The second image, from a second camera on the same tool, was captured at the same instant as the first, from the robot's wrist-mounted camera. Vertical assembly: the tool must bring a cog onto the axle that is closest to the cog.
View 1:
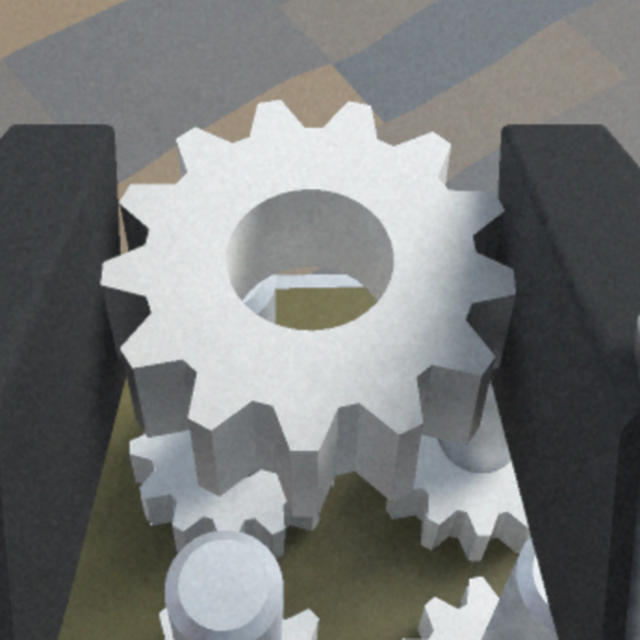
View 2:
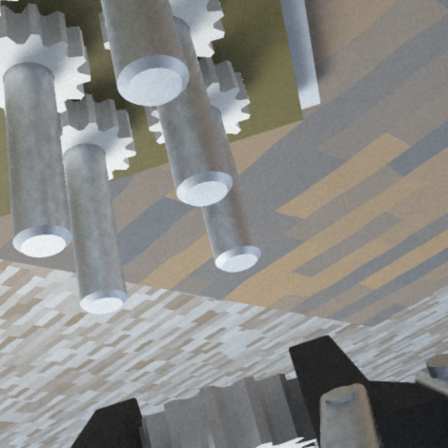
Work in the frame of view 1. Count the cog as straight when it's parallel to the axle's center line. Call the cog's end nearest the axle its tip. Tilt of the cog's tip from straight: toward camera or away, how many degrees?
Toward, 2°
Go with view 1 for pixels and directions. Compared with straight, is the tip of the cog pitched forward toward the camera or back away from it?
The tip is pitched forward toward the camera.
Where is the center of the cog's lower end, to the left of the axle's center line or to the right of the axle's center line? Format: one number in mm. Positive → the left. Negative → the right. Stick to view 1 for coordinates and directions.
-8
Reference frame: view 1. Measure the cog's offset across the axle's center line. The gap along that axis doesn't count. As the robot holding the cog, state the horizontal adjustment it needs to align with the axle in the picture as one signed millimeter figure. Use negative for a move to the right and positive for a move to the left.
+8 mm
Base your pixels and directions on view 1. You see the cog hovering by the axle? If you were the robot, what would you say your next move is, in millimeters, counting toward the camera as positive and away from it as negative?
+7 mm
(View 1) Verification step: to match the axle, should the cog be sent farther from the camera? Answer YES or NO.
NO
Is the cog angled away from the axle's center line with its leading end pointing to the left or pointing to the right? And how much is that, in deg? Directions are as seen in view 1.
Right, 1 deg
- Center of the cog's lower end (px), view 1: (309, 332)
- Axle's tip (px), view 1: (223, 584)
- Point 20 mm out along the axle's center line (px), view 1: (217, 517)
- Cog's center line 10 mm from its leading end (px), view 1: (310, 267)
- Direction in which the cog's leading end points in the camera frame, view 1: [0.00, 0.63, 0.77]
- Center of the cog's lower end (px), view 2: (220, 405)
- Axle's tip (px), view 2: (206, 194)
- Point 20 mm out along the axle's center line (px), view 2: (227, 274)
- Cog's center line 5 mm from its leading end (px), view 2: (226, 431)
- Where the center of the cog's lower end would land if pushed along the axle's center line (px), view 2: (178, 220)
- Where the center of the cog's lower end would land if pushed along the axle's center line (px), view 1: (300, 514)
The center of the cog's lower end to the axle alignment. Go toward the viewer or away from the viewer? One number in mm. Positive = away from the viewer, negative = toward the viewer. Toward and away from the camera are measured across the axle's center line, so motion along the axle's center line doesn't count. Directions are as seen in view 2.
-8
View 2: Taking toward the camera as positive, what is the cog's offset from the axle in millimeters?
-8 mm
